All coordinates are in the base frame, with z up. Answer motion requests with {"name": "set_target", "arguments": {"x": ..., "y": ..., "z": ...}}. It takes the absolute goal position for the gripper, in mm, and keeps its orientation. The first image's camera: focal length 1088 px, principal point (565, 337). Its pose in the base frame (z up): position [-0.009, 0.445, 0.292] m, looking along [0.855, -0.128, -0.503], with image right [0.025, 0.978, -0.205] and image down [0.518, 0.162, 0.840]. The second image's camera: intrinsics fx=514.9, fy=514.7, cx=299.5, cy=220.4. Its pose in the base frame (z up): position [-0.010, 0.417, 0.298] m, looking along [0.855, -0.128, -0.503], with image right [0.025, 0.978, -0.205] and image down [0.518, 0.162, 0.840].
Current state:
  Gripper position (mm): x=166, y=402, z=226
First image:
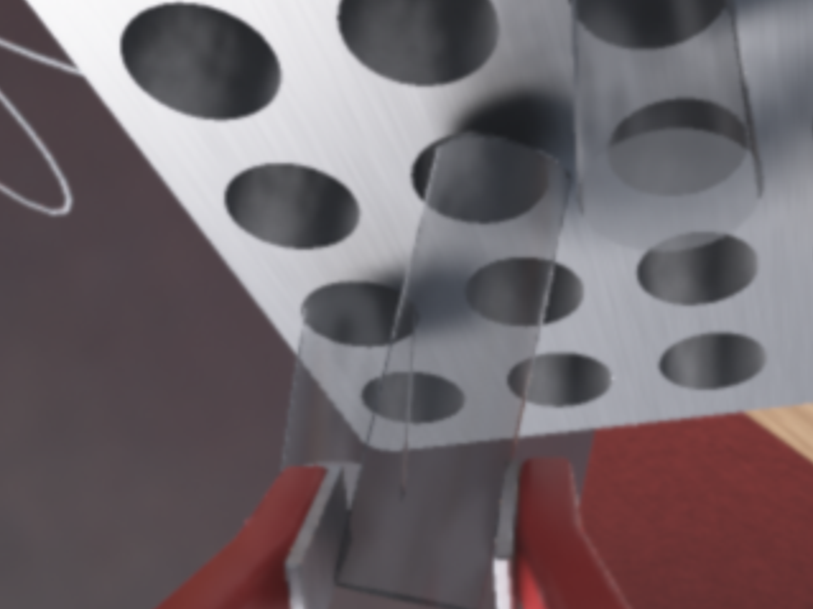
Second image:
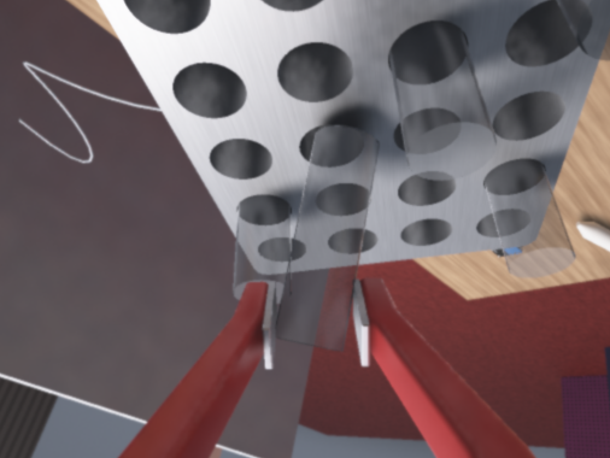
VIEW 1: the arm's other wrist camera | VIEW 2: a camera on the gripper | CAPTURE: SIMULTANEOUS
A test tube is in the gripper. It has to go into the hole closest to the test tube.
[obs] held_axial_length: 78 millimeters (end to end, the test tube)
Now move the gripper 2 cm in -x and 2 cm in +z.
{"name": "set_target", "arguments": {"x": 146, "y": 402, "z": 246}}
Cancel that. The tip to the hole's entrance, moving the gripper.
{"name": "set_target", "arguments": {"x": 176, "y": 395, "z": 223}}
